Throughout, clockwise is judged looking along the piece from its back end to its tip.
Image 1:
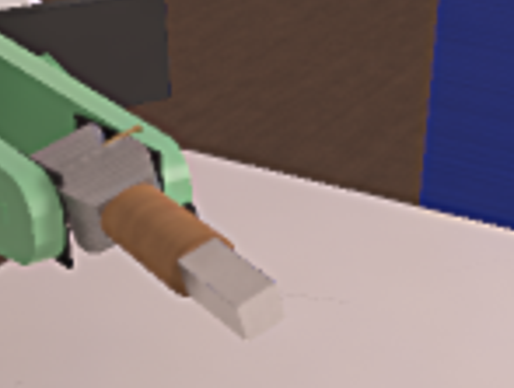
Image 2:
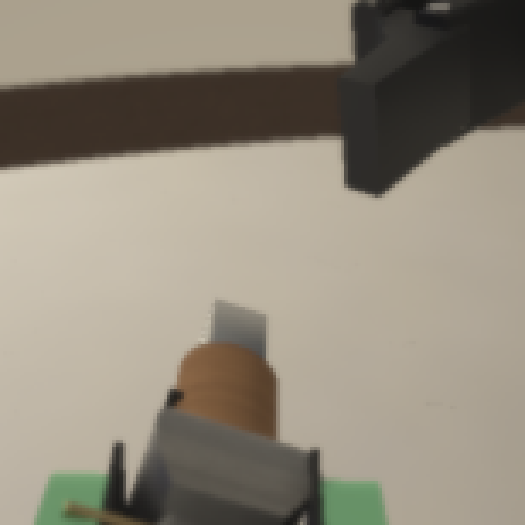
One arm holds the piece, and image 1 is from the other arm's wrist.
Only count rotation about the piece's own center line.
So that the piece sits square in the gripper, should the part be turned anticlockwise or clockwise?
Anticlockwise
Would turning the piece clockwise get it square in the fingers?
No
